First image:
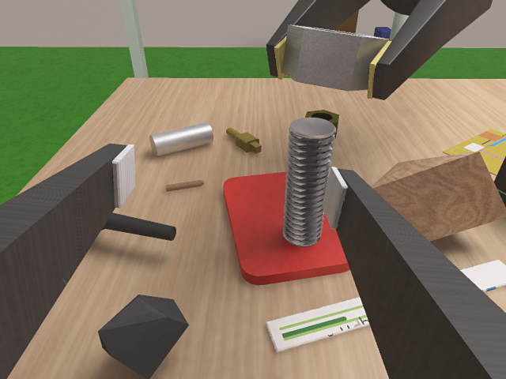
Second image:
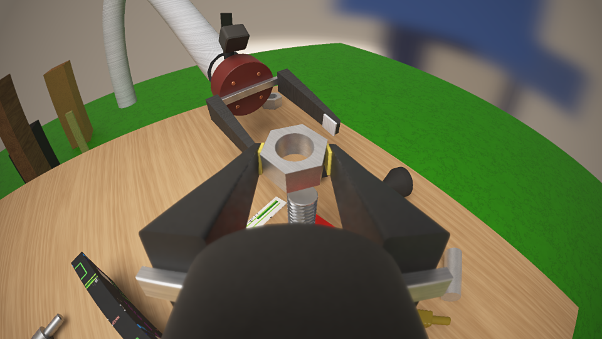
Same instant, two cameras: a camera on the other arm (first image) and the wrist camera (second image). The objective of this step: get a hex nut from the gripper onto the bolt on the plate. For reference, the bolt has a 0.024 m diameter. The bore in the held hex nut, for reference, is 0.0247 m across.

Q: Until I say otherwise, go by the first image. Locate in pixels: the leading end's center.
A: (327,80)
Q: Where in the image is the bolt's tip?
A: (312,126)
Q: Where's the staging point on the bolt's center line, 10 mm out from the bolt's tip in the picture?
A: (314,107)
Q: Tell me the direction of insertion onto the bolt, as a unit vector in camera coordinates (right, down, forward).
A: [0.00, 0.81, 0.58]
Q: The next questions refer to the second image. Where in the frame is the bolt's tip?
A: (302,193)
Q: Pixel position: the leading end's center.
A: (294,167)
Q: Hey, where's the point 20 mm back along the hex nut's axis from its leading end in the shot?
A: (294,147)
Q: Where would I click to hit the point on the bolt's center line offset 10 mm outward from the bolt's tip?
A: (303,183)
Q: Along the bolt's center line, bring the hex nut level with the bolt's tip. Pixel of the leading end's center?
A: (294,192)
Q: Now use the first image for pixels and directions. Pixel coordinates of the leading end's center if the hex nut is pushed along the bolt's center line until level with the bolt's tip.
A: (322,130)
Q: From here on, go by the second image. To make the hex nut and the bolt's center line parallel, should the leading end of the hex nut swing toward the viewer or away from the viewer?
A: toward
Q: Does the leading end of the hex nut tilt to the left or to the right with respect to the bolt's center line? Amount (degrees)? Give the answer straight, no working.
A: right, 1 degree
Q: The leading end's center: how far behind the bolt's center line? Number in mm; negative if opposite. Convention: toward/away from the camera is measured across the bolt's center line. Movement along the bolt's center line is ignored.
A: +1.3
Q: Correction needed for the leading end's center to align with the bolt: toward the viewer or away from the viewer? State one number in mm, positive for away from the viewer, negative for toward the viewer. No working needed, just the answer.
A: -1.3
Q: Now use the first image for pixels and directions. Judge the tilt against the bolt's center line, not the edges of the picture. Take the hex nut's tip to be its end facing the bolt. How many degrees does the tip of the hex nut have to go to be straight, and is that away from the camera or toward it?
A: 10°, away from the camera
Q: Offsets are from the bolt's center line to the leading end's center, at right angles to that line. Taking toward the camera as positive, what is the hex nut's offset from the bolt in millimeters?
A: 3.8 mm
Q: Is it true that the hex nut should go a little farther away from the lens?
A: Yes
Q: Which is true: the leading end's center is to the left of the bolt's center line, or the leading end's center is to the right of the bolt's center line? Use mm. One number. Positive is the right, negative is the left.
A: +4.8
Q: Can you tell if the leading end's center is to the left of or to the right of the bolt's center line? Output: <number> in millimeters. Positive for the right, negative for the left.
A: +4.8
